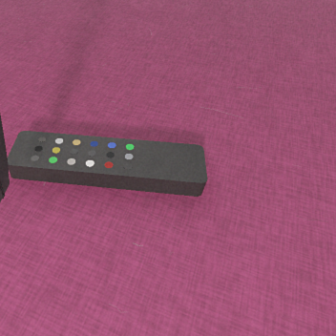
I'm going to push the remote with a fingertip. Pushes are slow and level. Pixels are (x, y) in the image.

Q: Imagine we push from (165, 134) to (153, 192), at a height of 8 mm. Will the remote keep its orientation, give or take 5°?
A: No.
